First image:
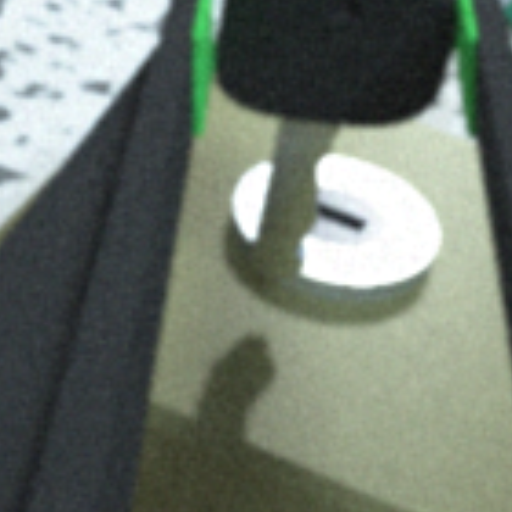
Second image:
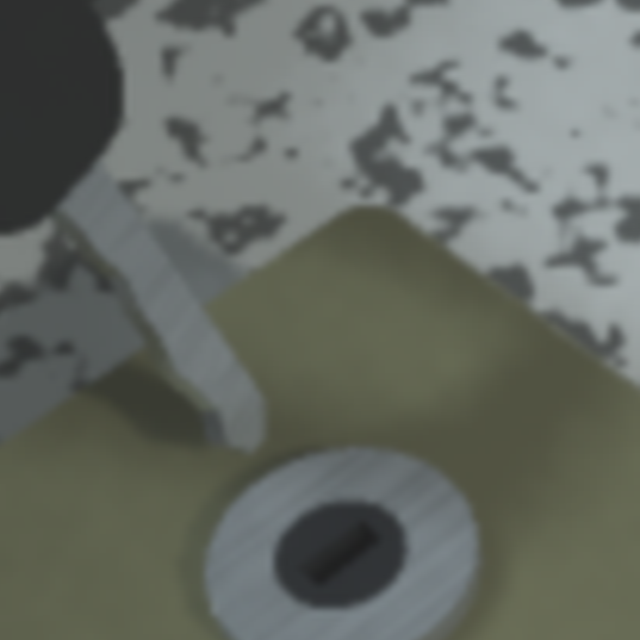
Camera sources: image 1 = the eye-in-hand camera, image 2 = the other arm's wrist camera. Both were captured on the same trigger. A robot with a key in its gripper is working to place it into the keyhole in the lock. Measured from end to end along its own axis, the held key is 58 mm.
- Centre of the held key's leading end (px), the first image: (278,268)
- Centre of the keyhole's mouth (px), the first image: (336,216)
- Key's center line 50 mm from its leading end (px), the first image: (341,10)
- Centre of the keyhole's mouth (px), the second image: (340,553)
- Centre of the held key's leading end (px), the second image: (249,444)
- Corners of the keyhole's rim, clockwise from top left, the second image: (297,568), (361,520), (383,539), (318,587)
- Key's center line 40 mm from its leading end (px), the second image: (19,117)
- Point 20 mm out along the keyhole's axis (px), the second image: (298,417)
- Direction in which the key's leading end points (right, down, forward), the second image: [0.44, 0.66, 0.62]
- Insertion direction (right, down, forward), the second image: [0.13, 0.57, 0.81]
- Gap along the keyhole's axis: 0.002 m
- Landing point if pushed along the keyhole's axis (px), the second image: (253,454)
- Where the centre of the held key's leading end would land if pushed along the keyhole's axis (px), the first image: (276,279)
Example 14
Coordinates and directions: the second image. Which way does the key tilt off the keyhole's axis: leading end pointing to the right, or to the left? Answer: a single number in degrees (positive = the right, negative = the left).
+14
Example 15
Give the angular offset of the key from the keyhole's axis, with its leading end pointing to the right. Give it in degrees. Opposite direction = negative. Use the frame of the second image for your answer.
+14
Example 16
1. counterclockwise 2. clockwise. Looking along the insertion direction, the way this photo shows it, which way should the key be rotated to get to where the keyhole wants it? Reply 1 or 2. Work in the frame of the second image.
2
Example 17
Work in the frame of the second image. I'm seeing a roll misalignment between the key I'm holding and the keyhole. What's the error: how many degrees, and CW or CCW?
23° CCW
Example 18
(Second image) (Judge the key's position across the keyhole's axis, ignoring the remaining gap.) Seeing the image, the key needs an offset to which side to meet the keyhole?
The right
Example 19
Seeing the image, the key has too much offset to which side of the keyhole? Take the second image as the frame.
The left
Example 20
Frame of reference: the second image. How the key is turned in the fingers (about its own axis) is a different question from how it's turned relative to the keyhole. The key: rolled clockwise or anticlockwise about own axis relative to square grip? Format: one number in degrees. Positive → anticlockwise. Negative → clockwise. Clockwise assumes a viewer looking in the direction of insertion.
-2
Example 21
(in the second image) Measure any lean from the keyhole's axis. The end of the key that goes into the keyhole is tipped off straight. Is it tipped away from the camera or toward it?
toward
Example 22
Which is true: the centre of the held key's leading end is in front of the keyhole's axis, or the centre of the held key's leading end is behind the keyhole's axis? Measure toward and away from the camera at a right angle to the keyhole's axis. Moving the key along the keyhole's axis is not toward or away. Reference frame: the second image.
Behind
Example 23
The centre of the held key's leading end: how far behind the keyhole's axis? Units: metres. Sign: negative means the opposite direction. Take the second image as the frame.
+0.016
